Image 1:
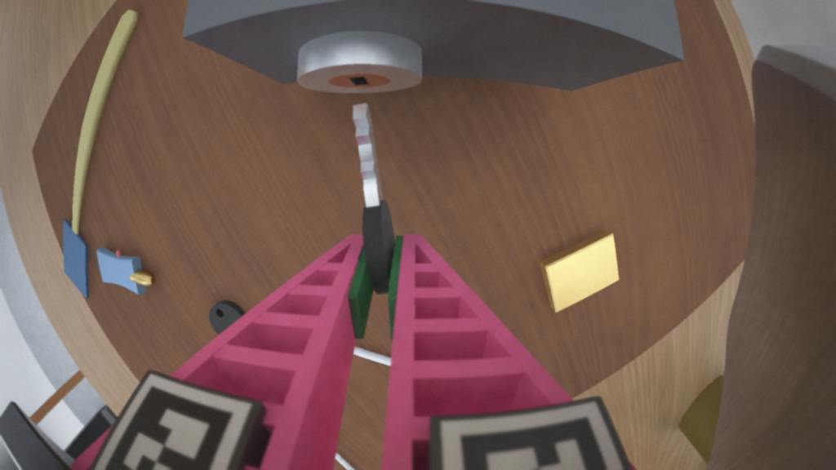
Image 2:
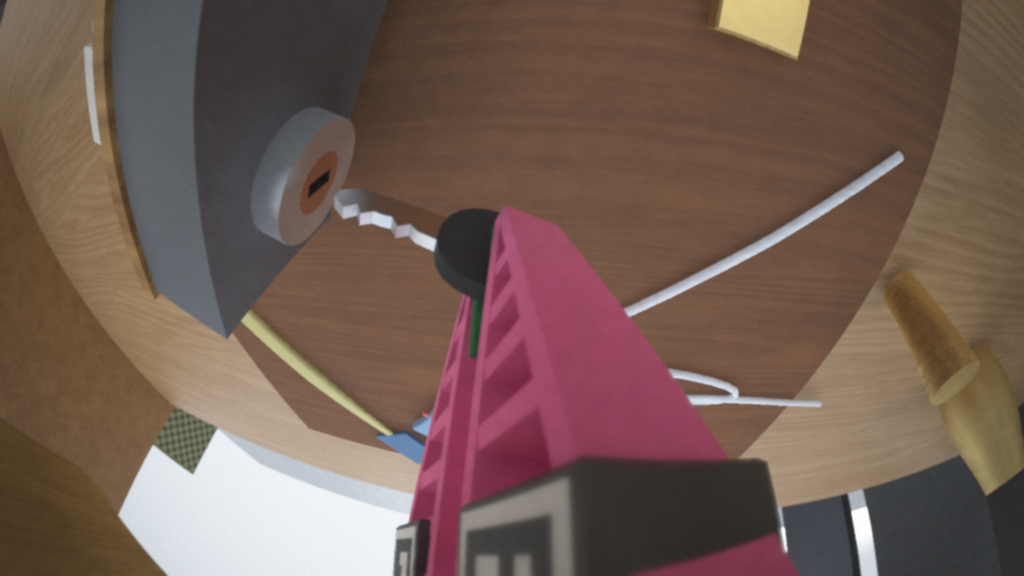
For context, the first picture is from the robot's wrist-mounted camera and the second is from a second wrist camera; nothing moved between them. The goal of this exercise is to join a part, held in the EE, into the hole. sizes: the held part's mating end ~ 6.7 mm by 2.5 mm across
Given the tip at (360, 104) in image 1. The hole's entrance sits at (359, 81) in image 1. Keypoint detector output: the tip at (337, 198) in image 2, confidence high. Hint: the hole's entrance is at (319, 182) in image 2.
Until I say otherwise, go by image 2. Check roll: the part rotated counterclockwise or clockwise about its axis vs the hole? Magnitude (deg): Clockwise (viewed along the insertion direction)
2° counterclockwise
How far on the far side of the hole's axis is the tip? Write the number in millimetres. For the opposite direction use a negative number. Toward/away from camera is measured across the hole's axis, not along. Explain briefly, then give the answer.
Image 2: tip at (337, 198), hole at (319, 182)
Image 1: tip at (360, 104), hole at (359, 81)
Let g be the gap along the axis, d the offset away from image 2's camera, and s the offset downward in image 2
s ≈ 1.1 mm
In image 2 it looks 4.1 mm out along the axis: 0.92 g + 0.39 d = 4.1
In image 1 it looks 0.3 mm across the axis (right is positive): -0.51 d - 0.86 s = 0.3
Solving: g = 5.5 mm, d = -2.4 mm
Answer: -2.4
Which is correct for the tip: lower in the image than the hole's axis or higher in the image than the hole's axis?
lower
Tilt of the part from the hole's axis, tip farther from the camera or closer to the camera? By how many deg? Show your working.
If it were straight, the part would be seen about 70° from end-on
It's seen about 66° from end-on
Its back end leans 70 - 66 = 4° closer to the camera, so its tip points farther from the camera
Answer: 4° farther
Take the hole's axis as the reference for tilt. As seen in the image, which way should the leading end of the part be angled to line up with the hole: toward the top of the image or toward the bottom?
top
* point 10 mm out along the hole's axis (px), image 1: (359, 128)
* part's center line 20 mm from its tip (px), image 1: (375, 204)
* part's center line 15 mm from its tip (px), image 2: (414, 225)
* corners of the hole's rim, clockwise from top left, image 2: (309, 185), (330, 167), (328, 180), (307, 199)
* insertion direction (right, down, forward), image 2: [-0.89, -0.43, -0.19]
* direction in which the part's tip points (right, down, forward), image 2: [-0.94, -0.34, -0.10]
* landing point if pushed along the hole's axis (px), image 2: (311, 186)
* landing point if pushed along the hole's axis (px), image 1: (360, 77)
